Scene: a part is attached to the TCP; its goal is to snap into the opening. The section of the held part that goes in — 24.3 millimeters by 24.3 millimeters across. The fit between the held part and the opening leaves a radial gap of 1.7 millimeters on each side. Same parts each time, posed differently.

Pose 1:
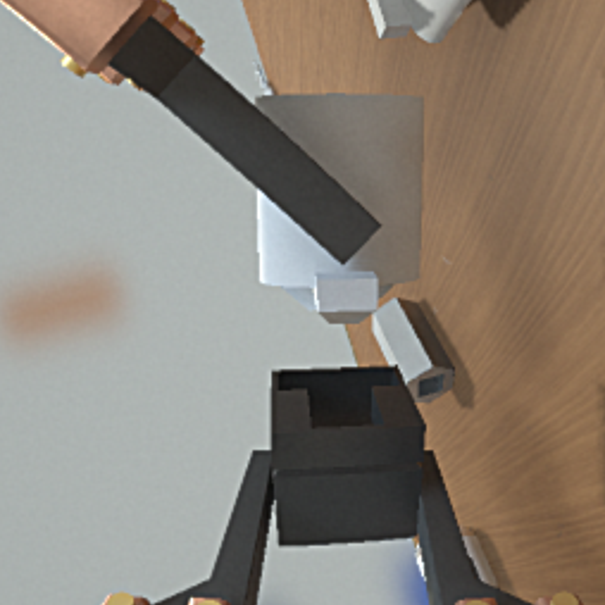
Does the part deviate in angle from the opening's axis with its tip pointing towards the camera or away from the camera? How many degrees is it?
0°
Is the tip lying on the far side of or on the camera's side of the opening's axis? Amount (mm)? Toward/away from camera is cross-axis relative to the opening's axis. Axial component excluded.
0.0 mm
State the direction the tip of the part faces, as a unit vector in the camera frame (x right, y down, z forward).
[0.00, 0.94, 0.34]

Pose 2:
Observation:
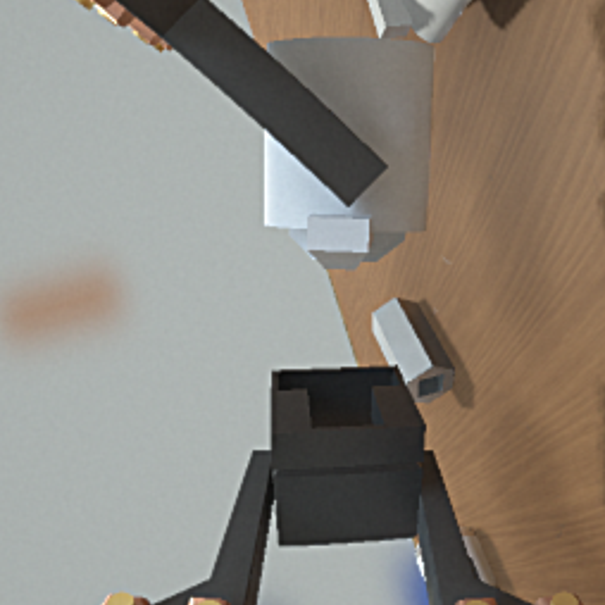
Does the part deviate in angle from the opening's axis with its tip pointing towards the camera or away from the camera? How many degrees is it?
2° towards
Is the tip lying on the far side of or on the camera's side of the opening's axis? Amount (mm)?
0.1 mm to the far side
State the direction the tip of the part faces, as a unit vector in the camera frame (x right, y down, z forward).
[-0.03, 0.95, 0.31]
